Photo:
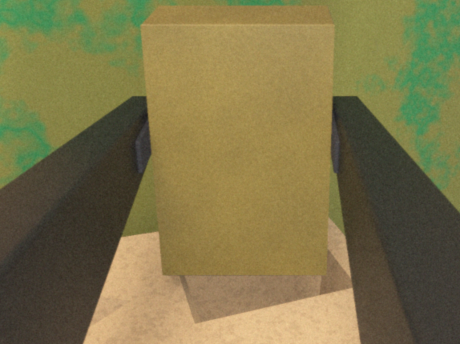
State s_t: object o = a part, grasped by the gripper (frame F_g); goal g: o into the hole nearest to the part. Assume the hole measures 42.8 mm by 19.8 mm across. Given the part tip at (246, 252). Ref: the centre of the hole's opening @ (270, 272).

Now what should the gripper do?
Tilt the part's tail end 4 degrees right and 4 degrees away from the camera, pivoting on its leading end. Turn it 22 degrees counterclockwise, as seen from its tail end. Move the part 7 mm right and 2 mm away from the camera. Then guide it straight in.
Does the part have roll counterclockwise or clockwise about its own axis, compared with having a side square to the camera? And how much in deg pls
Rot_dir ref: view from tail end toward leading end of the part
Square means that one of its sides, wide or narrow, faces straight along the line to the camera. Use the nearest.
5 degrees clockwise
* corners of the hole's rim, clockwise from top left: (183, 264), (325, 238), (358, 280), (201, 316)
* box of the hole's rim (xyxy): [183, 238, 358, 316]
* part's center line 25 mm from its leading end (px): (244, 168)
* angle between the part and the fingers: 90 degrees
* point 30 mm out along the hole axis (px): (278, 171)
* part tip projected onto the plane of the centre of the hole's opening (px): (245, 276)
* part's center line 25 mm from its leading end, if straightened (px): (252, 165)
